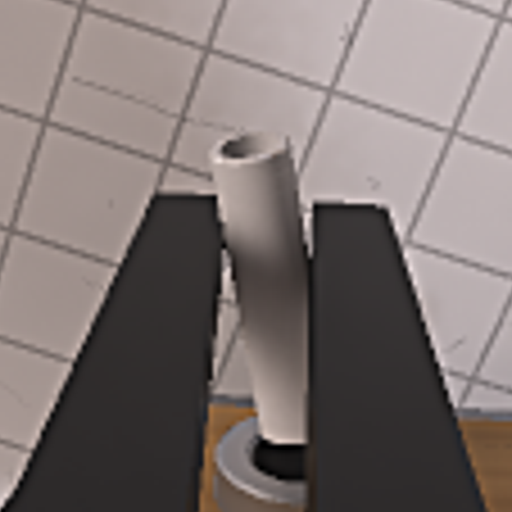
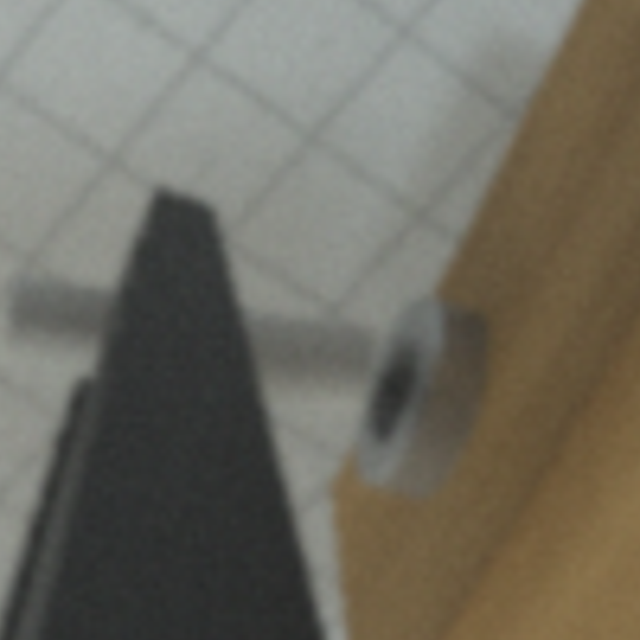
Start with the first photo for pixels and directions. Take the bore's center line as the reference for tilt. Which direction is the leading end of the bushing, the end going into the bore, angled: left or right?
right

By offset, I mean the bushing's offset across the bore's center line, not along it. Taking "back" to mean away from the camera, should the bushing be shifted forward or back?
forward

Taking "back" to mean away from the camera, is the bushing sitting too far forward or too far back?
too far back

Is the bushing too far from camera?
Yes
